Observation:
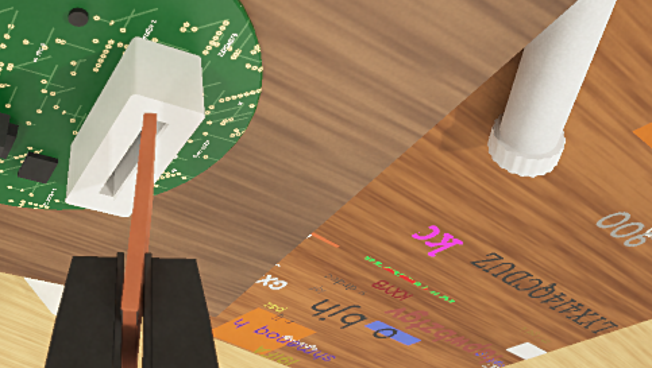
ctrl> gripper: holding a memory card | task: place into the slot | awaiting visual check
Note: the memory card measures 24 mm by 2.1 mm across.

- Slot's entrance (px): (130, 162)
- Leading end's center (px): (148, 158)
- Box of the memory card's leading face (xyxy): [141, 111, 157, 200]
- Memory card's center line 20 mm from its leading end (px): (137, 269)
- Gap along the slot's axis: 7.3 mm
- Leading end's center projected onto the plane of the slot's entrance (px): (148, 124)
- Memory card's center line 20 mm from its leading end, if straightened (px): (148, 269)
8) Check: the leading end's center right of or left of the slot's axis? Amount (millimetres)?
3.2 mm right
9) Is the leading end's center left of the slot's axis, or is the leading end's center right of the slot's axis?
Right
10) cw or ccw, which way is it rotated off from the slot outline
ccw
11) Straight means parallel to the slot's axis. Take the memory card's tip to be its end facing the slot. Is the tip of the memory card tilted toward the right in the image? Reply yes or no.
yes
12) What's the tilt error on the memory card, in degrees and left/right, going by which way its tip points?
5° right
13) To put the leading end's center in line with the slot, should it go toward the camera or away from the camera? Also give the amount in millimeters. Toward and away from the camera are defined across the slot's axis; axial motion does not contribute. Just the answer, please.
11.0 mm away
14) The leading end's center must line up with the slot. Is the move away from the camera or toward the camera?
Away
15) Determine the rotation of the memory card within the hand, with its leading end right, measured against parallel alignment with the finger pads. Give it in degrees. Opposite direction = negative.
5
